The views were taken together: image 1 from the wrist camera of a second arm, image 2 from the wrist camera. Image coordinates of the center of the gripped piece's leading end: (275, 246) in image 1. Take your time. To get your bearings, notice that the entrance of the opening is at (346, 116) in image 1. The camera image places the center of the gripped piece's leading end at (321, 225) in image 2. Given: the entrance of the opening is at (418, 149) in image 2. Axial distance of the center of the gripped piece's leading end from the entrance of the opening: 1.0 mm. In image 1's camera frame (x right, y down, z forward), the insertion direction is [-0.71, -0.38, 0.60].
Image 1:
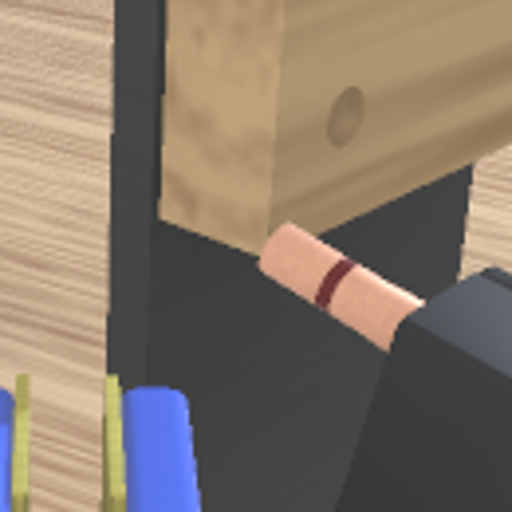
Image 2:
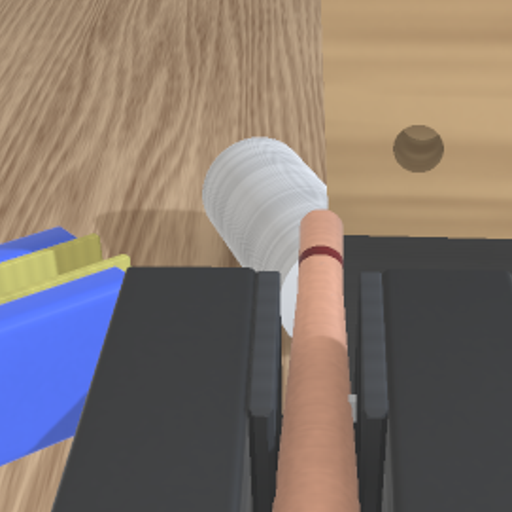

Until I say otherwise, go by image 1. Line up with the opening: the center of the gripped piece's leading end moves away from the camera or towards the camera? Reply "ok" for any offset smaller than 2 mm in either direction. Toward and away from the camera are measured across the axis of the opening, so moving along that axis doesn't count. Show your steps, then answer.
Image 1: tip at (275, 246), opening at (346, 116)
Image 2: tip at (321, 225), opening at (418, 149)
Let g be the gap along the axis, d the offset away from image 1's camera, and s the offset downward in image 1
s ≈ 9.9 mm
In image 1 it looks -1.8 mm out along the axis: 0.84 g + 0.54 d - 0.02 s = -1.8
In image 2 it looks -7.7 mm across the axis (right is positive): 0.94 d - 0.34 s = -7.7
Solving: g = 1.1 mm, d = -4.6 mm
Final answer: away

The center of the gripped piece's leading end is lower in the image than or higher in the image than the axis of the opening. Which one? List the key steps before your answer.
Tip at (275, 246), opening at (346, 116)
Gap along the axis ≈ 1.0 mm
Pushed straight in, it lands at (263, 242)
Its miss has a component of 145.6 px down in the image
Scale that way ≈ 14.67 px/mm
Offset = 145.6 / 14.67 = 9.9 mm
Final answer: lower

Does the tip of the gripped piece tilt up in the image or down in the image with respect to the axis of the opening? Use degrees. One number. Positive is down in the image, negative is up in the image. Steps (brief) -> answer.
Tip at (275, 246)
10 mm back along its center line: (393, 319)
If it were straight, that would be at (394, 291)
The difference has a component of 28.7 px down in the image
At about 15.26 px/mm, that's 28.7 / 15.26 = 1.9 mm
Its rear end leans asin(1.9 / 10) = 11° that way, so its tip points up in the image
Final answer: -11

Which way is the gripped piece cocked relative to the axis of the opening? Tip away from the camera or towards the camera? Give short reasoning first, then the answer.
If it were straight, the gripped piece would be seen about 57° from end-on
It's seen about 69° from end-on
Its rear end leans 69 - 57 = 12° away from the camera, so its tip points towards the camera
Final answer: towards
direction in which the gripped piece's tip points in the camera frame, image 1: [-0.75, -0.54, 0.38]
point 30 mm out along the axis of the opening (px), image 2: (395, 326)
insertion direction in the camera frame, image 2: [0.10, -0.56, 0.82]
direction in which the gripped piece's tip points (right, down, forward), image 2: [0.00, -0.75, 0.66]
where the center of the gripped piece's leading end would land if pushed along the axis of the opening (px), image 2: (322, 220)
